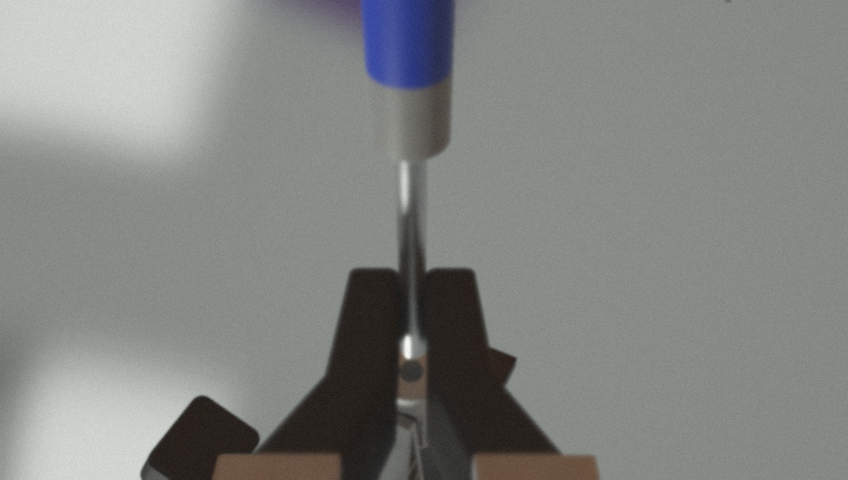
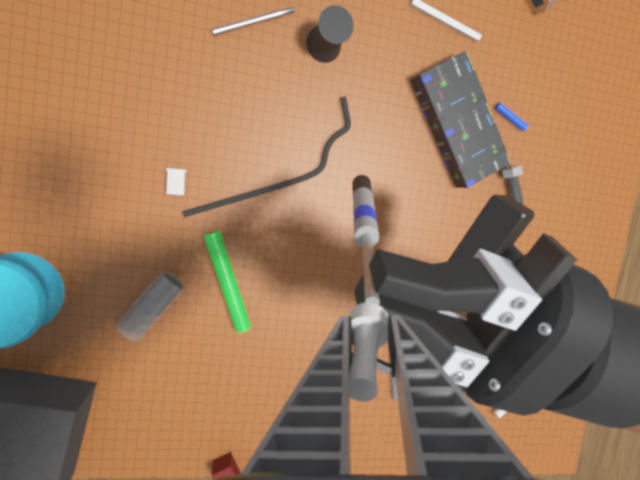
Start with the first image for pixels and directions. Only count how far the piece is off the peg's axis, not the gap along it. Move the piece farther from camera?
No
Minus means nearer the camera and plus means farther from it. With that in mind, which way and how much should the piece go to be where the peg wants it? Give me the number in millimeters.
-2.5 mm
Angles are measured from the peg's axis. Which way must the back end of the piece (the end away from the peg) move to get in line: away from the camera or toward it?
Toward it
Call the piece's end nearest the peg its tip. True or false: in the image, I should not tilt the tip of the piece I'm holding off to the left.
True
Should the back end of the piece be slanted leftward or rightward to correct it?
It should be slanted leftward.
